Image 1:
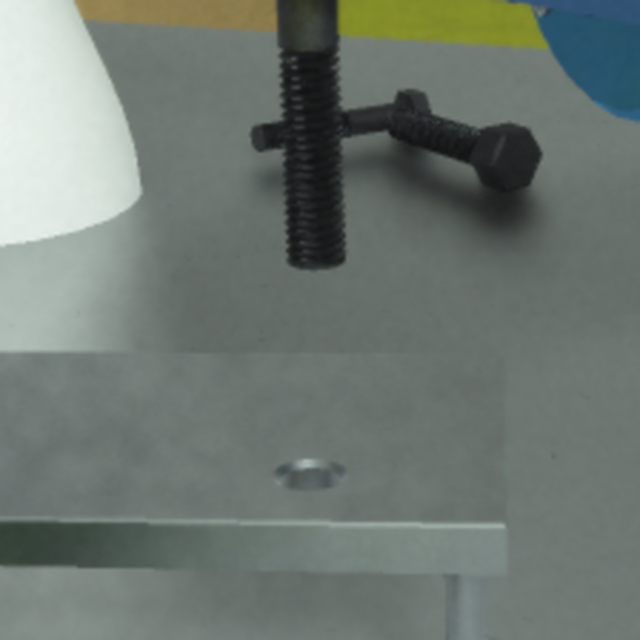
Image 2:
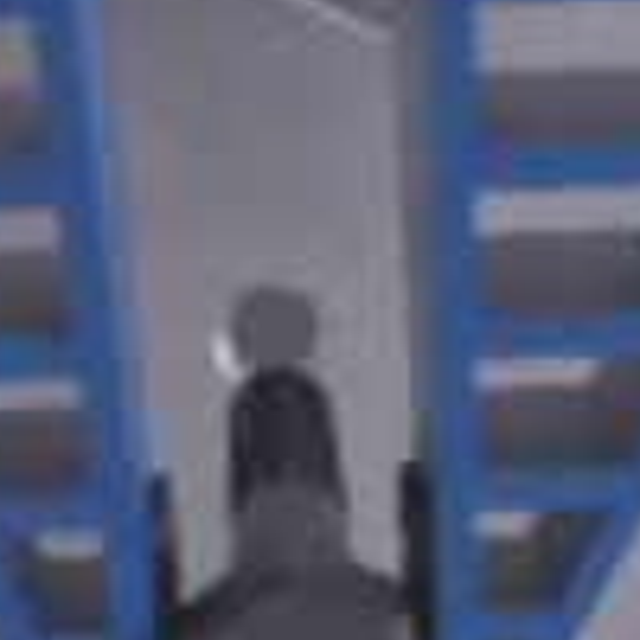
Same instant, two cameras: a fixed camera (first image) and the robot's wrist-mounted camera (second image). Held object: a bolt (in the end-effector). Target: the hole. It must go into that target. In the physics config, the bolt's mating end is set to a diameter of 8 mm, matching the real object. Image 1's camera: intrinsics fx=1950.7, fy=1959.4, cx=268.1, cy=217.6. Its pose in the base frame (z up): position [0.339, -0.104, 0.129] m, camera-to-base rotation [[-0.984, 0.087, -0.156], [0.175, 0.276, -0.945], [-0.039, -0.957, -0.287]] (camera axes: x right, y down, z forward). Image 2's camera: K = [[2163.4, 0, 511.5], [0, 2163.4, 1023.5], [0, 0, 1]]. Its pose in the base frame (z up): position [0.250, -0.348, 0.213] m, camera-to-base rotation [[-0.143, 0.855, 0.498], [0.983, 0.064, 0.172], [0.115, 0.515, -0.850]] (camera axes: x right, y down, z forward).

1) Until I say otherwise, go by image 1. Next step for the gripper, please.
Shift the bolt 1.8 mm left and 0.6 mm toward the camera. Then guide it straight in.
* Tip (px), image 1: [316, 261]
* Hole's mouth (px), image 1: [310, 474]
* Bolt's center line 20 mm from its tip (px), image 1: [311, 110]
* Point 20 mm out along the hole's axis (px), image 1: [305, 333]
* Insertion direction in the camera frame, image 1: [0.04, 0.96, 0.29]
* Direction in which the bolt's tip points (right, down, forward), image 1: [0.04, 0.96, 0.28]
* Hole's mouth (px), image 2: [274, 343]
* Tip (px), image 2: [281, 415]
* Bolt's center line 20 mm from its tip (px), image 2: [287, 499]
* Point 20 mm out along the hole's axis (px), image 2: [279, 406]
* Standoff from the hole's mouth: 29.5 mm
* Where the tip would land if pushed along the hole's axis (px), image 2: [272, 321]
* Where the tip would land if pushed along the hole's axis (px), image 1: [323, 472]
